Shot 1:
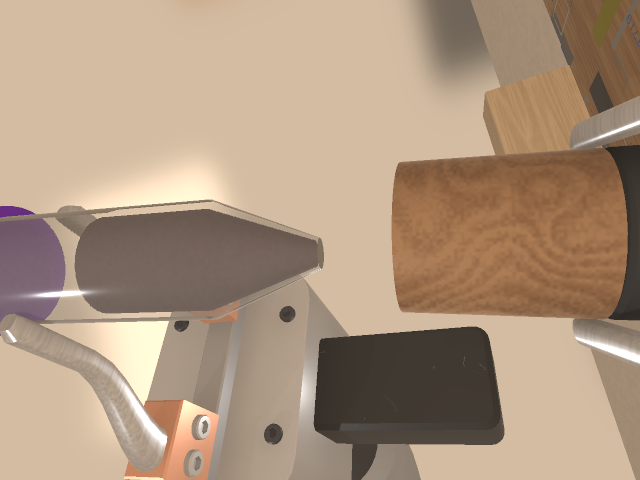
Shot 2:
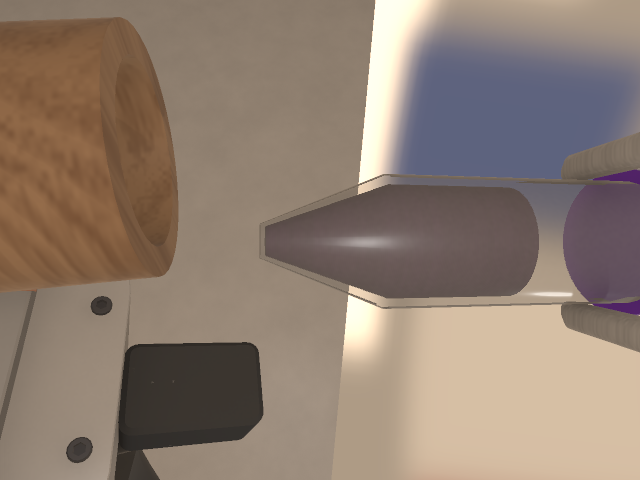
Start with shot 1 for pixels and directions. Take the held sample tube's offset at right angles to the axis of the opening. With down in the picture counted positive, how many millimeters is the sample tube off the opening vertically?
2.6 mm
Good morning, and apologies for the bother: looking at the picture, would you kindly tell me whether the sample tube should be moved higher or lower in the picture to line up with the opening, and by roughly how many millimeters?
Higher, by 2.6 mm
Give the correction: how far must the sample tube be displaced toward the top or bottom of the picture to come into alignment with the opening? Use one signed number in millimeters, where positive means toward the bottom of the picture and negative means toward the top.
-2.6 mm
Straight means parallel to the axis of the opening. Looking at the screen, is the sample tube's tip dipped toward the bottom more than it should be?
No
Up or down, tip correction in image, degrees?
Down 3°
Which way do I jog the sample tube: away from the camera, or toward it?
away
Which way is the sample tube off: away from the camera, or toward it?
toward
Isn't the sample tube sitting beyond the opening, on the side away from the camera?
No
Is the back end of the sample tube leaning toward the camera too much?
Yes
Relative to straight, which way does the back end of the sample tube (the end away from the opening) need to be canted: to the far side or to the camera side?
Far side
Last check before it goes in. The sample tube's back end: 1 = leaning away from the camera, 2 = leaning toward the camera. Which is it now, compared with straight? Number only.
2
